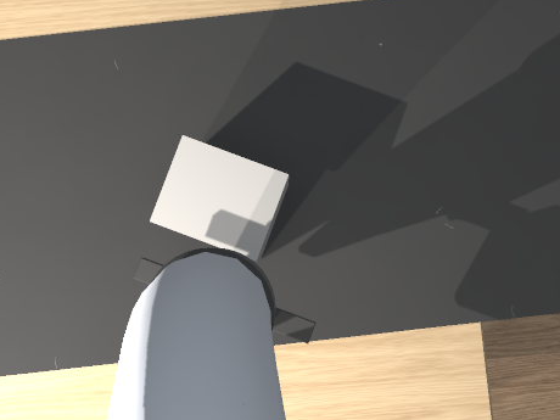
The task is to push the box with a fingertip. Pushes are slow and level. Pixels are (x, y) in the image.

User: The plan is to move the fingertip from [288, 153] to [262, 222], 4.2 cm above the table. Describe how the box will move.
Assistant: It slides, and turns clockwise by about 30° (seen from above).
